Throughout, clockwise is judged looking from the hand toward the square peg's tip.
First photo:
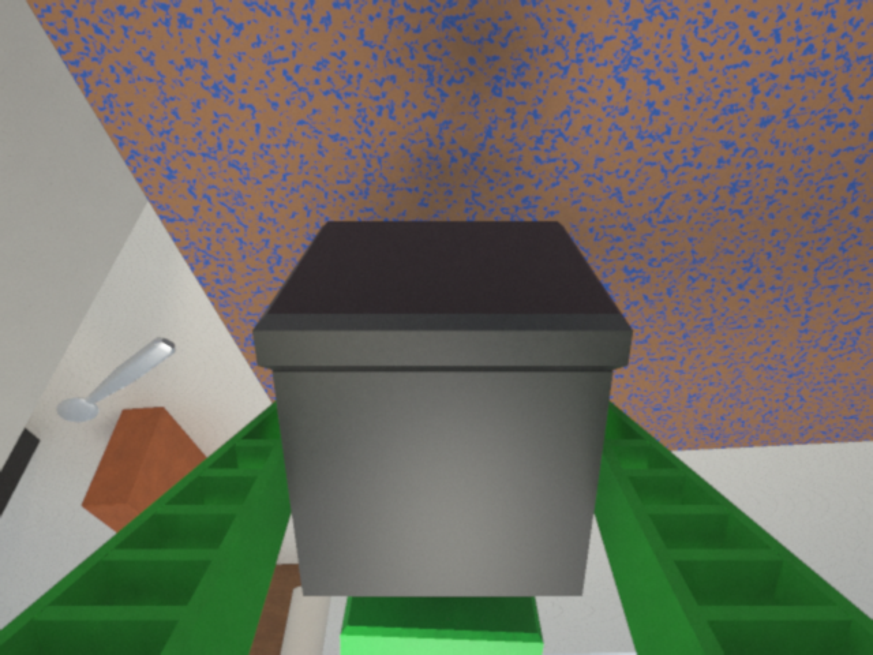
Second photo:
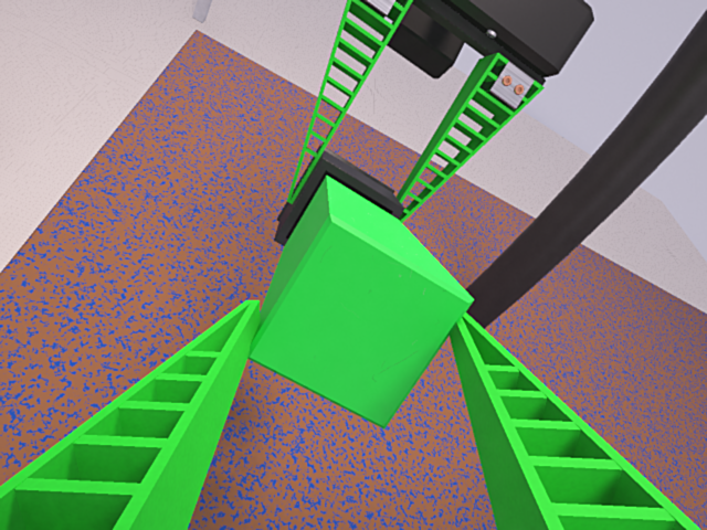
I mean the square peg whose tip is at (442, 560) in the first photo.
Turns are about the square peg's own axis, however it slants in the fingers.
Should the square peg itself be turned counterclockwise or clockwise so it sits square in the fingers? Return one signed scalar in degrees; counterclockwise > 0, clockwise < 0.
29.0

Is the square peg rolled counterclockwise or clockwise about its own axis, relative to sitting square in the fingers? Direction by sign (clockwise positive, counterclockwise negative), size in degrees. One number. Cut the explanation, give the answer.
29.0

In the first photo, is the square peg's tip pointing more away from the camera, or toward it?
Toward

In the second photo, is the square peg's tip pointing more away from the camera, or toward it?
Away
